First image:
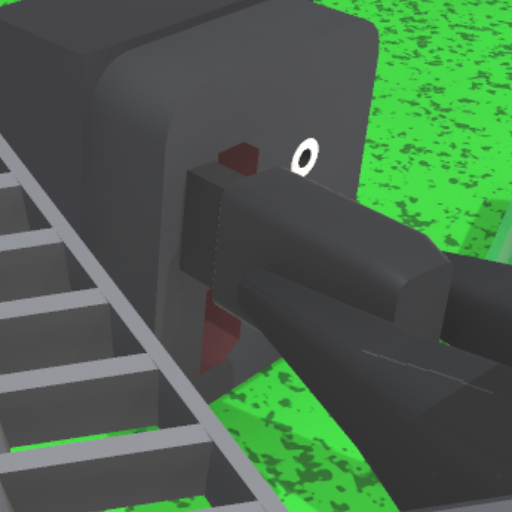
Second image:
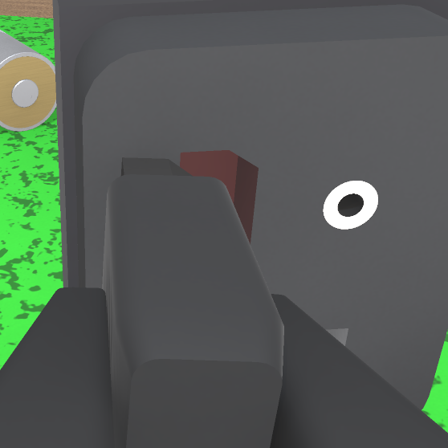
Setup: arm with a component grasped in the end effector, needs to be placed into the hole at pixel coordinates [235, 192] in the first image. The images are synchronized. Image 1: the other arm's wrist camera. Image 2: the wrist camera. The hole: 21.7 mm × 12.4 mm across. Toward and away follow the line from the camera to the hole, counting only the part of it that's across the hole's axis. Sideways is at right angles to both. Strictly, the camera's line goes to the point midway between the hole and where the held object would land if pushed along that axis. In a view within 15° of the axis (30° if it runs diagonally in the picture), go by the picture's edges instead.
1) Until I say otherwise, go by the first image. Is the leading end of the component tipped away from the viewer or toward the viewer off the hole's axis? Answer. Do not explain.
away

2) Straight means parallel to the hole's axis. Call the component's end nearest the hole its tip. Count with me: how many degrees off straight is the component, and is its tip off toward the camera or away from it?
5 degrees, away from the camera.

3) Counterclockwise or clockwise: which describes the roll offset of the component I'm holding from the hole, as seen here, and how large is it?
Clockwise, 3°.

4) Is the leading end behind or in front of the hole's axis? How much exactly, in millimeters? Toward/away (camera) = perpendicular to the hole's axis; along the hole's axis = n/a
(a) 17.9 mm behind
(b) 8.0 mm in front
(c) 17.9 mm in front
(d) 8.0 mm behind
b

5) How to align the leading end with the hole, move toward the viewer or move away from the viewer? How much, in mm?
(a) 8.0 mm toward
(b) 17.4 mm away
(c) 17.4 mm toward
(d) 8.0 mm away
d
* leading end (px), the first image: (204, 212)
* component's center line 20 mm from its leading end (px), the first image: (282, 254)
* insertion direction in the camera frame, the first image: [-0.67, -0.38, 0.63]
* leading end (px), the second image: (155, 219)
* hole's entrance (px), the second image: (215, 212)
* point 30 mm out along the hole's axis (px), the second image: (273, 327)
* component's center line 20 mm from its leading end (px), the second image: (167, 286)
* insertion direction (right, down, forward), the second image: [-0.05, -0.48, 0.88]
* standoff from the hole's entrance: 1.0 mm
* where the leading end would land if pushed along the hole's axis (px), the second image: (154, 216)
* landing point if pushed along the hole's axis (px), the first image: (201, 210)

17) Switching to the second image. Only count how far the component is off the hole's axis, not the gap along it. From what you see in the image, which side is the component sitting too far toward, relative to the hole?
The left
